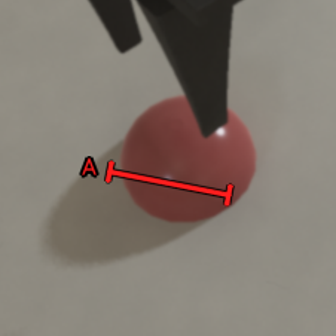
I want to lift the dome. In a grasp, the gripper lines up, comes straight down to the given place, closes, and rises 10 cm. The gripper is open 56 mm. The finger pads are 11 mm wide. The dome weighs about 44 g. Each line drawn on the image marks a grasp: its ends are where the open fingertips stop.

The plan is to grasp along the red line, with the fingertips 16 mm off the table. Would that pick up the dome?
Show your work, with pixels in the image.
Open fingertips: [109, 171] and [228, 195]
Way in: clear.
The fingers overlap it by 13 mm from their tips.
They meet a corner or a slope.
That's too steep for friction to hold.
Answer: No.
